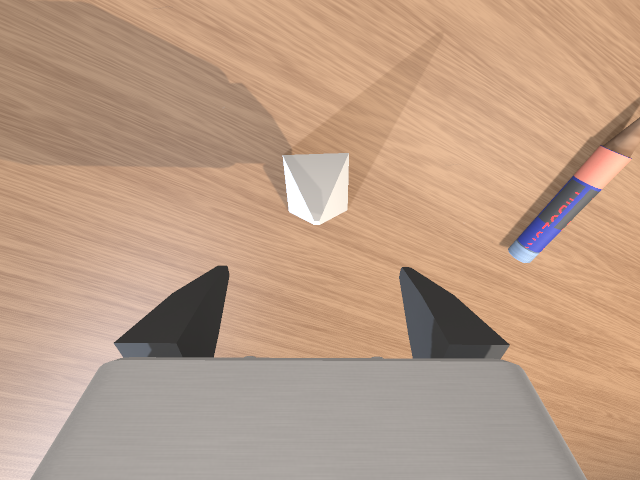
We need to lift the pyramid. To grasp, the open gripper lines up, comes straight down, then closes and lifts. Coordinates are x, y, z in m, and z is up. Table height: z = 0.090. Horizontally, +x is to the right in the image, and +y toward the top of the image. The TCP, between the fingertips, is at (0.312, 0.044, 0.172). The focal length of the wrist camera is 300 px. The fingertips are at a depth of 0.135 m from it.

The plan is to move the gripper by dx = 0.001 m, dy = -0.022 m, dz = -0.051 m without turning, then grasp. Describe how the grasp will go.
The fingers miss it, and close on air.

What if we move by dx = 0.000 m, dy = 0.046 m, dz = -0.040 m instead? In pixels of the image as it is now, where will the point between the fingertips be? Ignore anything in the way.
(314, 139)

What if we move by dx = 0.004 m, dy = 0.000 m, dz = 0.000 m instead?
(323, 270)

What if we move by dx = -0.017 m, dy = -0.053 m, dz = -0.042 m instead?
(290, 286)

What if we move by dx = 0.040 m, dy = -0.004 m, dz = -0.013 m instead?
(395, 258)
